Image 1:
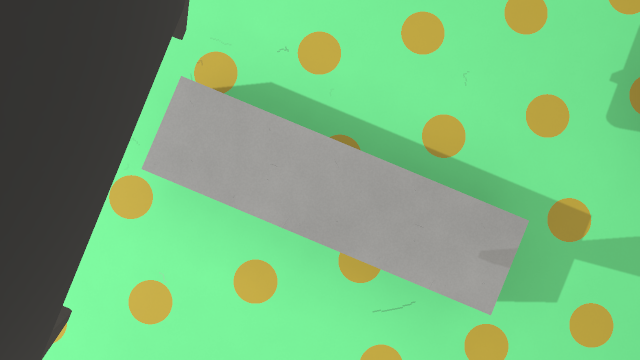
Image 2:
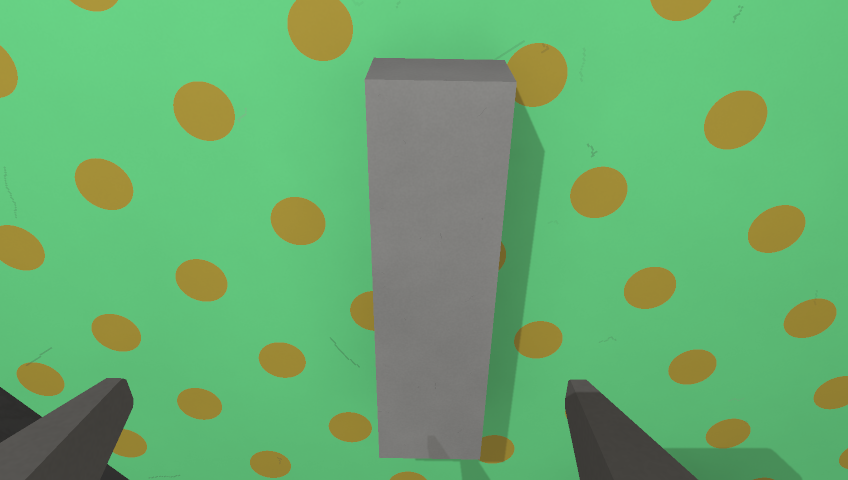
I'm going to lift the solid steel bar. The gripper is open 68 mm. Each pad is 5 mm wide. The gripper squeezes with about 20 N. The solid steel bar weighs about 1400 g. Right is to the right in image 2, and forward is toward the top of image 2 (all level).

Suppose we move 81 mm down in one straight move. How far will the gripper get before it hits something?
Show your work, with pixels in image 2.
Path of the gripper's tip: [347, 390] to [384, 179]
Height above the table: 119 mm to 38 mm
Nothing is in the way.
Answer: All the way

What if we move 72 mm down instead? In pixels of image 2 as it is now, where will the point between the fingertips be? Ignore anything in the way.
[382, 194]

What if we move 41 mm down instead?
[371, 252]

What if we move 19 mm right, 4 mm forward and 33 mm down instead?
[459, 259]

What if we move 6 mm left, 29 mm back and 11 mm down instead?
[335, 455]

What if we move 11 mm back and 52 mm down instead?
[377, 268]

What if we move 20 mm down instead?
[361, 310]

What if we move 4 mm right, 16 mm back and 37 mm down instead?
[391, 322]
